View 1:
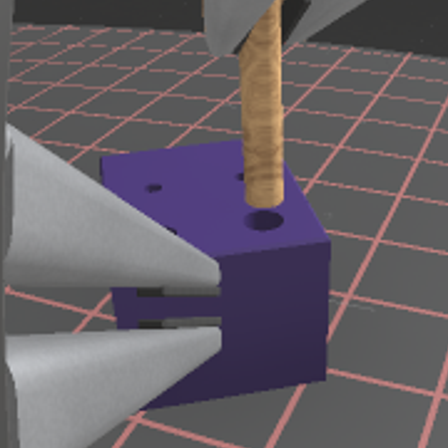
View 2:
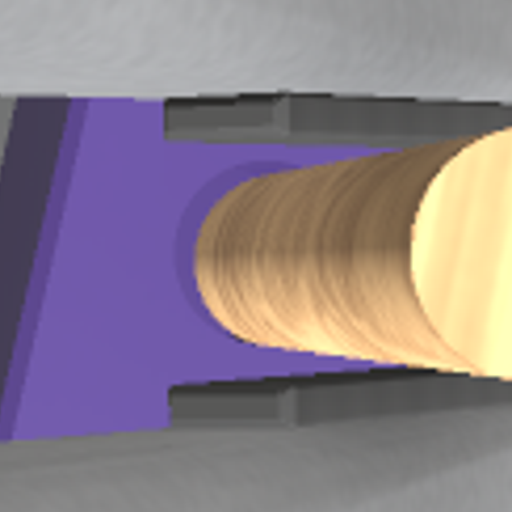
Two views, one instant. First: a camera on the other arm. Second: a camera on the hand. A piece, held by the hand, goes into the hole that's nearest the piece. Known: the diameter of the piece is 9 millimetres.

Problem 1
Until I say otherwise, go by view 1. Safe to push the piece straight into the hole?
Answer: Yes. It's lined up and straight, so guide it straight in.

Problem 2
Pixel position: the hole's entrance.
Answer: (263, 220)

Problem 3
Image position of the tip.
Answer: (264, 198)

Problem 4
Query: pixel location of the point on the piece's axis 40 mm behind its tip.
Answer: (259, 35)

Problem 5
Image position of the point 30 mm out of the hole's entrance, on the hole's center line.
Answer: (260, 103)

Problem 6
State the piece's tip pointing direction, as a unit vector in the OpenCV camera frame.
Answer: [0.01, 0.82, 0.57]

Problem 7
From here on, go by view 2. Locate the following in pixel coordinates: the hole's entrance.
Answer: (266, 252)

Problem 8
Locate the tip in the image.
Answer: (281, 260)

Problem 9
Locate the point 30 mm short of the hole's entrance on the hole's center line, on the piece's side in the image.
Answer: (364, 254)

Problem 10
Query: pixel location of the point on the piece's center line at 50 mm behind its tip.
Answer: (482, 254)

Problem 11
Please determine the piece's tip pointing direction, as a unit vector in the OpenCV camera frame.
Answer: [-0.32, 0.04, 0.95]

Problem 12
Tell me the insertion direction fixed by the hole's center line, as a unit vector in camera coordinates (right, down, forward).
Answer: [-0.32, 0.03, 0.95]

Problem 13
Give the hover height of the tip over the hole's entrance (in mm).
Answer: 5.9 mm

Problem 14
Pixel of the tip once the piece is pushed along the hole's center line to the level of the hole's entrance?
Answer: (264, 259)

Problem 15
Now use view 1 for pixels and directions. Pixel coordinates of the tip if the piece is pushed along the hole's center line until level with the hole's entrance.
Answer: (264, 220)
